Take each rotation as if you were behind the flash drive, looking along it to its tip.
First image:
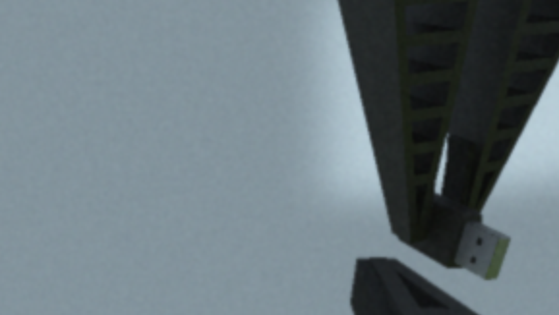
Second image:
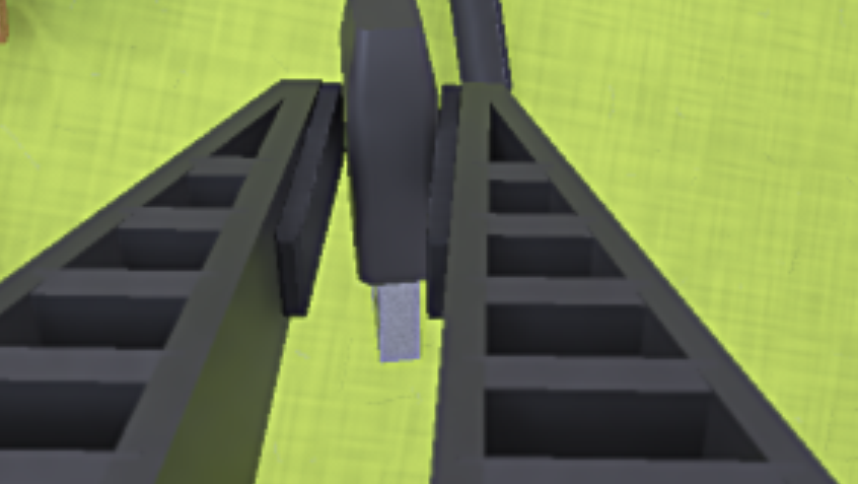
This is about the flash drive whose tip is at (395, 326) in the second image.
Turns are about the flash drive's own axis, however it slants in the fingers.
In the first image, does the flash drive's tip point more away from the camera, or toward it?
toward
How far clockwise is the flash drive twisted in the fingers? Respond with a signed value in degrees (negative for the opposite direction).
-10
